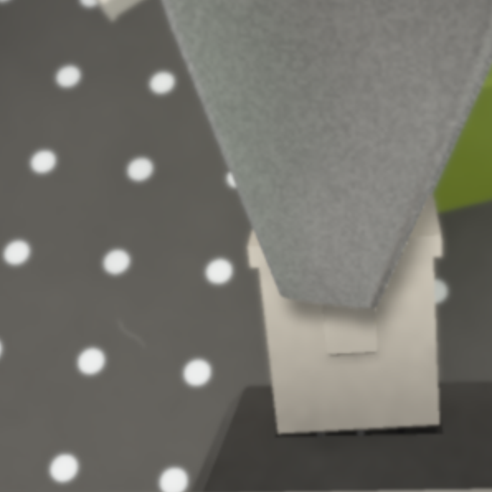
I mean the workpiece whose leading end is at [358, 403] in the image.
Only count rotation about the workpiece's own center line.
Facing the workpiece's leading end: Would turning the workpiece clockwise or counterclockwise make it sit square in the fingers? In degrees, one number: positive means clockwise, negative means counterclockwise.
-12
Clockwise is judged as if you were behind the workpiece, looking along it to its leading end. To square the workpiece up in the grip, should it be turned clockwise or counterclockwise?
clockwise
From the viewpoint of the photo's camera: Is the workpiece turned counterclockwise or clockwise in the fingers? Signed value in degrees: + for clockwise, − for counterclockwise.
-12
